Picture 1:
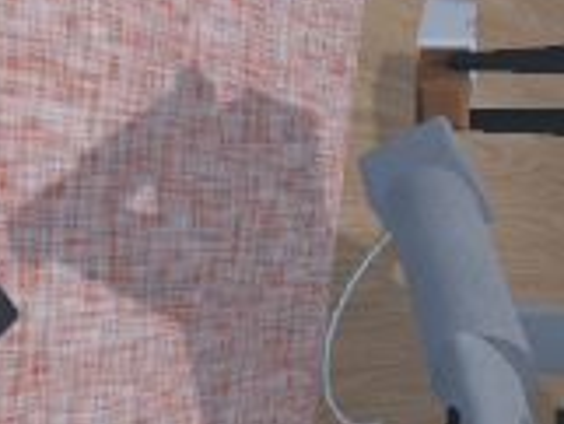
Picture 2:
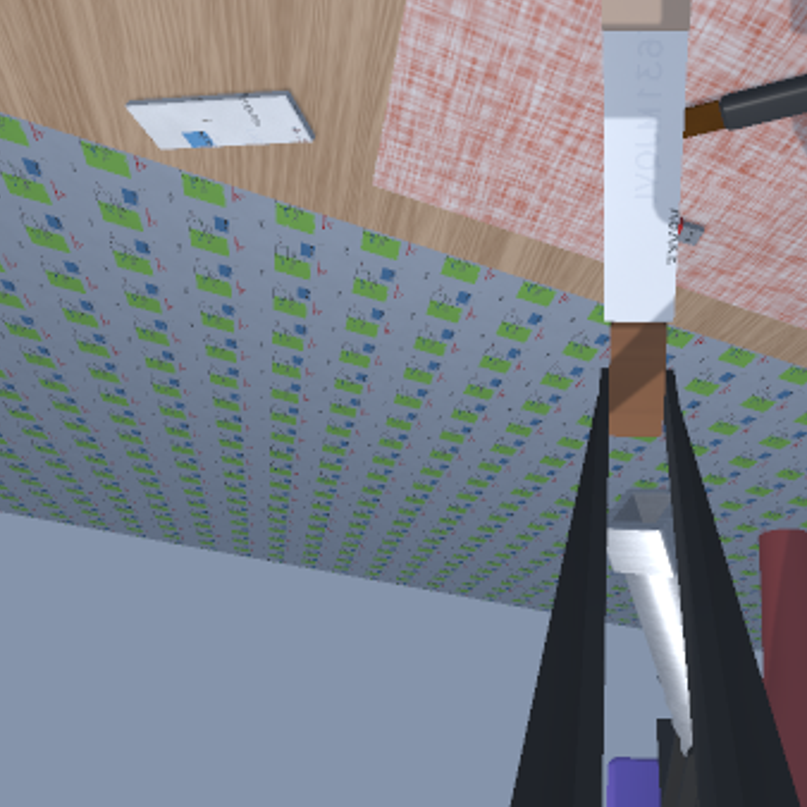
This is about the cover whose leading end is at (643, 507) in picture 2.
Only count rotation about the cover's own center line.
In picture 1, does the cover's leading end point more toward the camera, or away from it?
away
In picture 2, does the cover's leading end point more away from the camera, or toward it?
toward
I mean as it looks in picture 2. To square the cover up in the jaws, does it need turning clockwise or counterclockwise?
counterclockwise
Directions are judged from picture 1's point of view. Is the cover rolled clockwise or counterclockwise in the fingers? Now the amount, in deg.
counterclockwise, 23.9°
